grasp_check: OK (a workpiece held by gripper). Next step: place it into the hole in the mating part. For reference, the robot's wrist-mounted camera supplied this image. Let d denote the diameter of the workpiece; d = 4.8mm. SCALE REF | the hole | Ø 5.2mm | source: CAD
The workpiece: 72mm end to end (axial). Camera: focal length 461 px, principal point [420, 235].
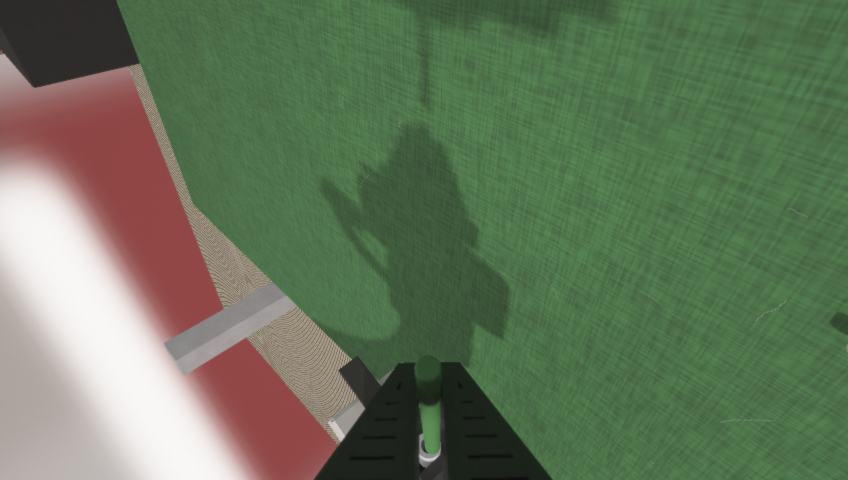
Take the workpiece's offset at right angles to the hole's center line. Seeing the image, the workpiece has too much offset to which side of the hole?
The right
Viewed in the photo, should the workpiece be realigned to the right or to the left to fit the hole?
Left
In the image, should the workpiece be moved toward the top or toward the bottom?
Top
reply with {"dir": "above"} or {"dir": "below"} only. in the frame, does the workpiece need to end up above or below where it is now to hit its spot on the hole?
{"dir": "above"}
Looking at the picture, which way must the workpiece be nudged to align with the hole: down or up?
Up
